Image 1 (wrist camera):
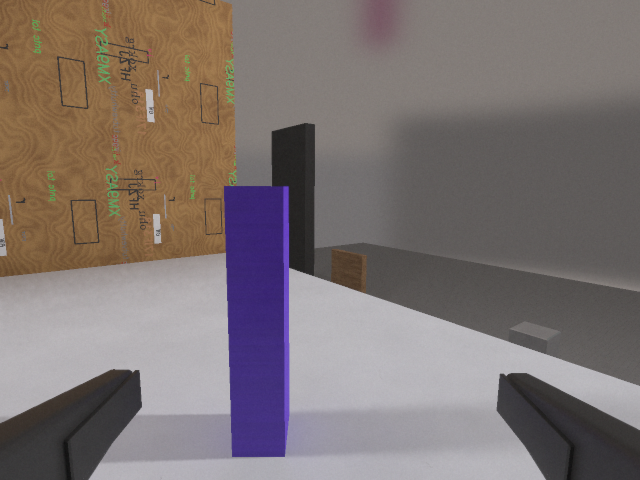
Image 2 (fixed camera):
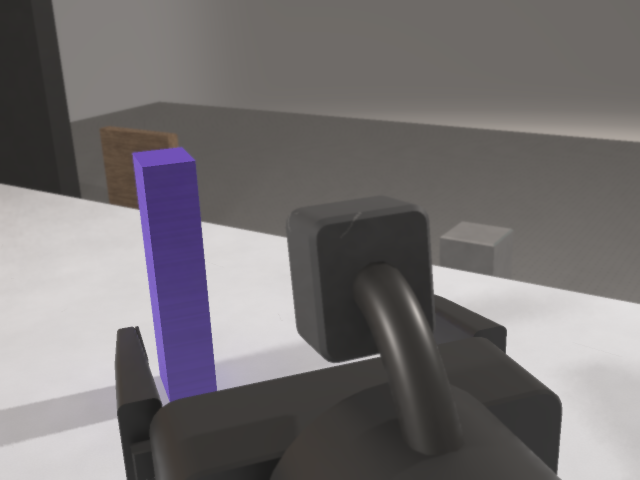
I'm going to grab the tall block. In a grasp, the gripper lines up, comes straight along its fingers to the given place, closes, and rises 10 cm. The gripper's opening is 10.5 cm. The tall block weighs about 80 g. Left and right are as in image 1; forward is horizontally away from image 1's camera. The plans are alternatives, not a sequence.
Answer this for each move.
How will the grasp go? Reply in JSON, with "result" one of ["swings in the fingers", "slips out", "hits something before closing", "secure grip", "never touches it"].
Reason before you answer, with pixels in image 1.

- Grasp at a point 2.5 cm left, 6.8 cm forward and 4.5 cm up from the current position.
Open fingertips: [154, 217] and [378, 219]
Their height above the table: 10.6 cm
Way in: clear.
The fingers overlap it by 2.2 cm from their tips.
Width at the pads: 2.3 cm
Once gripped, the pads press on it head-on.
Weight: about 80 g
Center of mass: [261, 316]
The pads can hold that.
Answer: {"result": "secure grip"}

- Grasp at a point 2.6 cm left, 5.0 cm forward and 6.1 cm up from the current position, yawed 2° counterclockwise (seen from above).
Open fingertips: [126, 181] and [384, 184]
Their height above the table: 12.2 cm
Way in: clear.
The fingers overlap it by 0.3 cm from their tips.
Width at the pads: 2.3 cm
Once gripped, the pads press on it head-on.
Weight: about 80 g
Center of mass: [261, 316]
The pads can hold that.
Answer: {"result": "secure grip"}
